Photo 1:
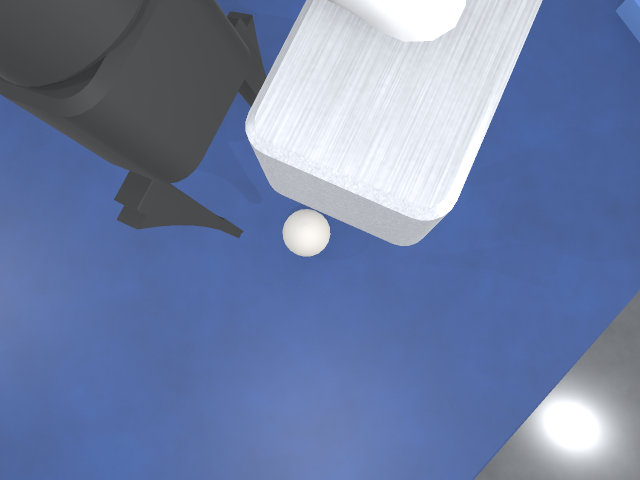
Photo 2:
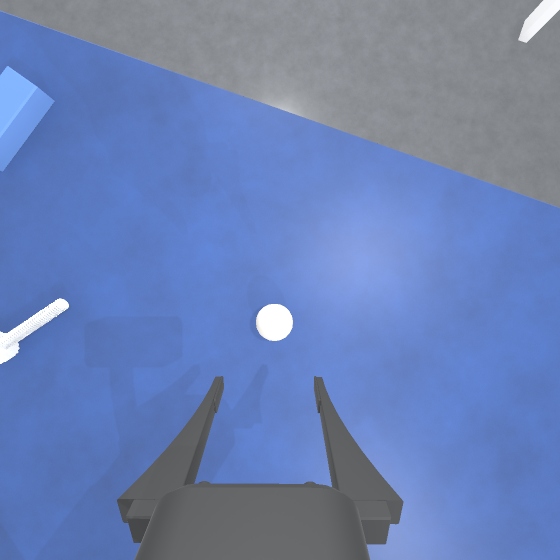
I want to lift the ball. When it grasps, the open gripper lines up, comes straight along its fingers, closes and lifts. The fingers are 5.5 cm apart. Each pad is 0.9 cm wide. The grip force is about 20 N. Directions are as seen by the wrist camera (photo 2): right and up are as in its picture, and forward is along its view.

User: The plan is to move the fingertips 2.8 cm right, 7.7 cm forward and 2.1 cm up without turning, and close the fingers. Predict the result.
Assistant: A finger hits the ball on the way in.

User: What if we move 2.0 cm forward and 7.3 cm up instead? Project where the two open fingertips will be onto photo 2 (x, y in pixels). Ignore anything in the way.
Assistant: [229, 263] and [310, 263]

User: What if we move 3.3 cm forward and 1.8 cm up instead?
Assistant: [233, 340] and [308, 340]
